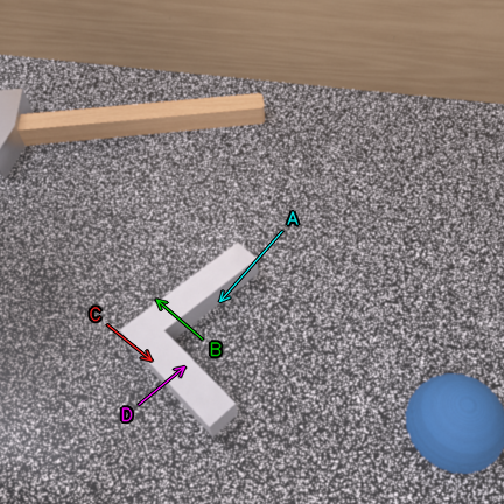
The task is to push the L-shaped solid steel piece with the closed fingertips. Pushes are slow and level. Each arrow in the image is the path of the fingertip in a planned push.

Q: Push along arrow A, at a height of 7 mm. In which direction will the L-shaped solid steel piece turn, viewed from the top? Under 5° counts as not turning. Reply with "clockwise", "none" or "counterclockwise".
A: none
